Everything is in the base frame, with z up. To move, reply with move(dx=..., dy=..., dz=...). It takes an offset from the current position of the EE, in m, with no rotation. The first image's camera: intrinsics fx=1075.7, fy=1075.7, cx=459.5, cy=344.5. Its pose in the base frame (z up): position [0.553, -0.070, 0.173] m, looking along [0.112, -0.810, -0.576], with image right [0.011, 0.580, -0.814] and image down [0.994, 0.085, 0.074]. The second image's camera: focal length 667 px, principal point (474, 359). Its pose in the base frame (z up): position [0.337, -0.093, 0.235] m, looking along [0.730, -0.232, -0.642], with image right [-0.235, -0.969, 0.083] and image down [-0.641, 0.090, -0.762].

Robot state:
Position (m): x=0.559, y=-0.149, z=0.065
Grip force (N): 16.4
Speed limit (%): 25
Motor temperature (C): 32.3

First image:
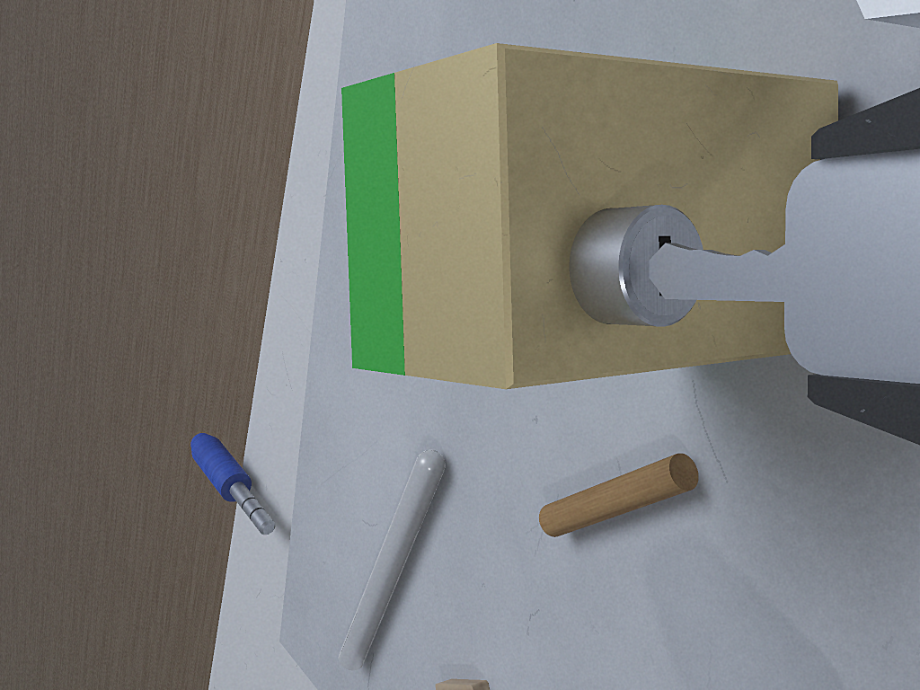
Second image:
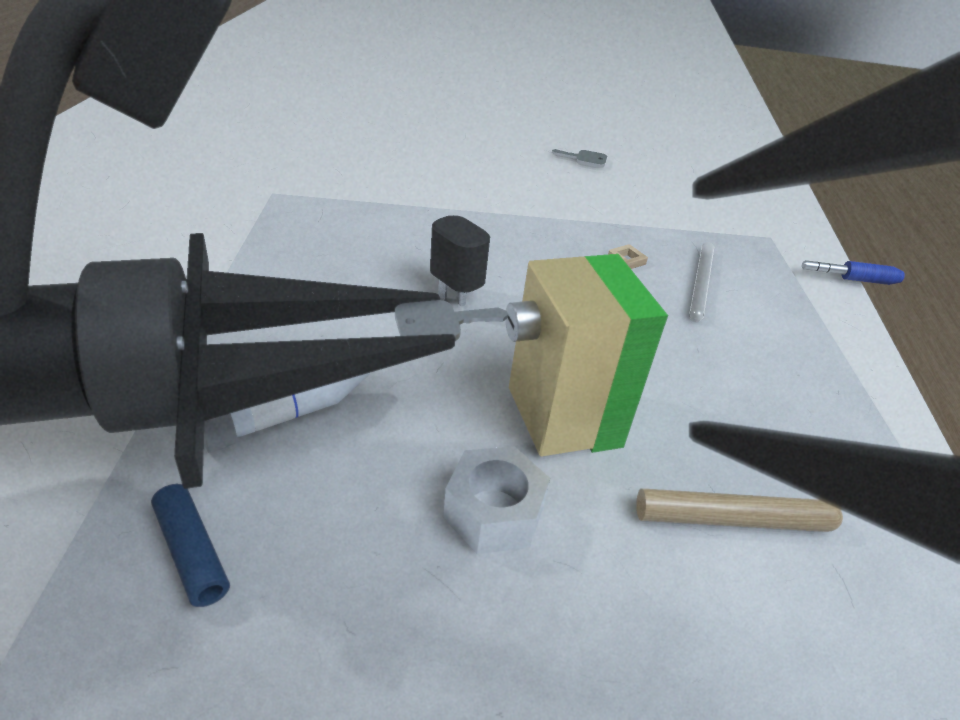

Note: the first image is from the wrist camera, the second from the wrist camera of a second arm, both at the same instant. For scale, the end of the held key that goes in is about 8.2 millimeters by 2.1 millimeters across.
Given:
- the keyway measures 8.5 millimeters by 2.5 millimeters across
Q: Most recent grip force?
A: 16.4 N

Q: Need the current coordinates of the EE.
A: x=0.559, y=-0.149, z=0.065

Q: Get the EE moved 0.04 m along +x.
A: move(dx=0.040, dy=0.000, dz=0.000)
